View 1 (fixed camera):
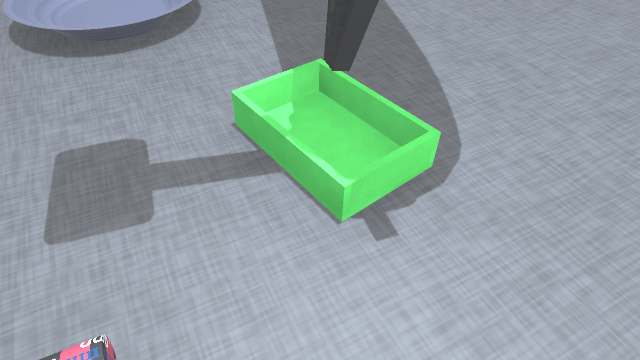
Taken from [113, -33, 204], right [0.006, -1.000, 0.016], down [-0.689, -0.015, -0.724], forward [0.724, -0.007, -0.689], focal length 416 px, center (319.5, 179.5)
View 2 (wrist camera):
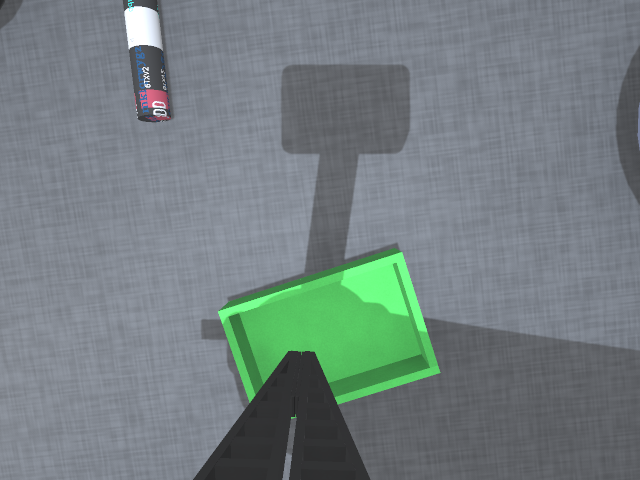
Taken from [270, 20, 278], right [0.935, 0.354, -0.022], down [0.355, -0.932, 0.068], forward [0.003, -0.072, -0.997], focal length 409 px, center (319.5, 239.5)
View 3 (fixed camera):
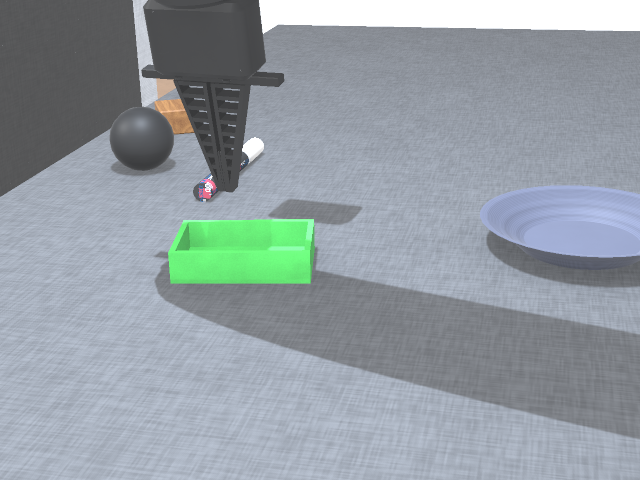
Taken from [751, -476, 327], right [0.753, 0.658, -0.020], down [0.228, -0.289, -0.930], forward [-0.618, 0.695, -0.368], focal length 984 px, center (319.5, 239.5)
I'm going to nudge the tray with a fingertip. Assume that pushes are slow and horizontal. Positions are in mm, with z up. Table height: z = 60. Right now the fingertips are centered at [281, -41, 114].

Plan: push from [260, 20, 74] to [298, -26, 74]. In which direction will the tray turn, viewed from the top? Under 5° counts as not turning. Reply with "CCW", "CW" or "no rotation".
CW
